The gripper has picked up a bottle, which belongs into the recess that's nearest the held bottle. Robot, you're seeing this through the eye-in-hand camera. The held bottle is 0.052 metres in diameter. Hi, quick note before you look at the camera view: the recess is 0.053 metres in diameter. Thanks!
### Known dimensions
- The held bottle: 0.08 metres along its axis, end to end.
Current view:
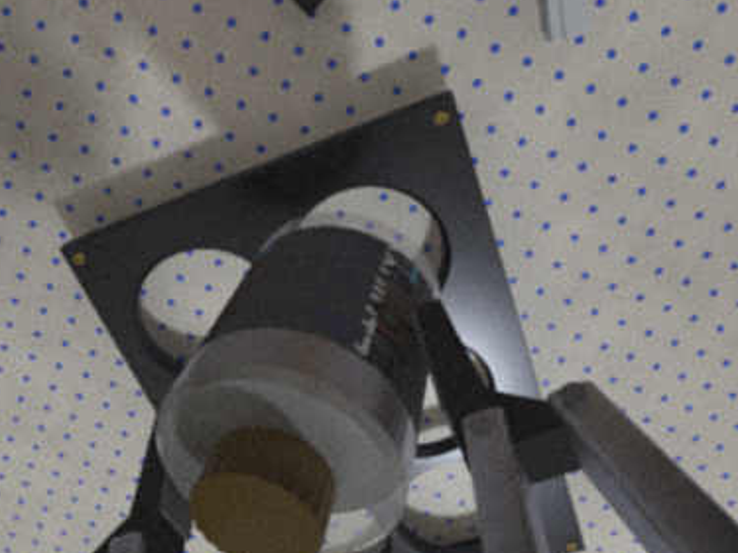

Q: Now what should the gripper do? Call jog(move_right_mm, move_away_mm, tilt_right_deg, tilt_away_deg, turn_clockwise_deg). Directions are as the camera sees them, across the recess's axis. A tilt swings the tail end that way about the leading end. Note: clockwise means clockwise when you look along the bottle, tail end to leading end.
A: jog(8.1, 12.8, 15, -4, 0)

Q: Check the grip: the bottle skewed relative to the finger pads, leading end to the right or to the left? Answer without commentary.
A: right
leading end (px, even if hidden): (344, 294)
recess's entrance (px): (367, 263)
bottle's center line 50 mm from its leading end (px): (296, 415)
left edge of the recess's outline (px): (291, 274)
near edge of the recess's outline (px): (357, 190)
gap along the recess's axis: 46.6 mm
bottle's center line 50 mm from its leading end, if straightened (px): (354, 399)
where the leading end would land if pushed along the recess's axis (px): (338, 232)
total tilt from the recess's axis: 16 degrees
